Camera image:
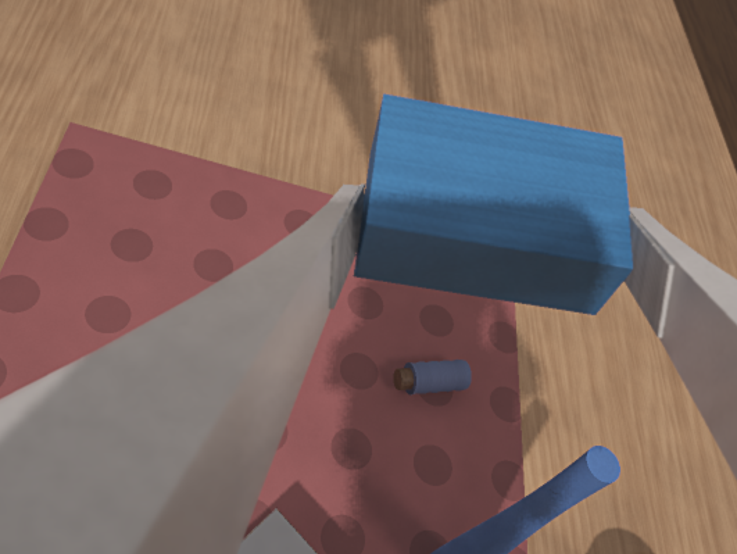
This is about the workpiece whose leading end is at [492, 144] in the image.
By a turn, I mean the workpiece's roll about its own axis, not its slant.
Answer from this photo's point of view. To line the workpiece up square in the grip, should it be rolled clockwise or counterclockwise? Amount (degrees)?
9 degrees counterclockwise
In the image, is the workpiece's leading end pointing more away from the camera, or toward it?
Away
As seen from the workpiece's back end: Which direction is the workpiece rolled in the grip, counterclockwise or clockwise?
Clockwise
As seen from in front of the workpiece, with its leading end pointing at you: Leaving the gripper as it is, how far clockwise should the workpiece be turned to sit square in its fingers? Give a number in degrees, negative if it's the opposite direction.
9
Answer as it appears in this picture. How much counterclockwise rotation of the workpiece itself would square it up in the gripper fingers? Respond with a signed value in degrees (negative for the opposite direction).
9
